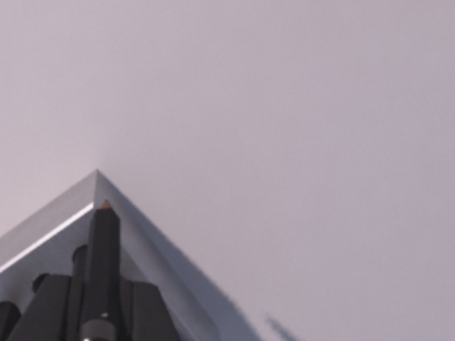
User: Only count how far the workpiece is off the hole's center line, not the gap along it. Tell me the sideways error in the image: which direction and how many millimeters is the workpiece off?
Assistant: Right, 12.6 mm
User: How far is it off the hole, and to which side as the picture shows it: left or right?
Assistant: 12.6 mm to the right
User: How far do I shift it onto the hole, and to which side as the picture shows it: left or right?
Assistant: 12.6 mm to the left
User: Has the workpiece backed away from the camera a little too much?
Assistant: No
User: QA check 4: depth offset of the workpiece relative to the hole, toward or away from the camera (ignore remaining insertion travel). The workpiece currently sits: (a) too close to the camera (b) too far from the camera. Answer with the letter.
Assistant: a
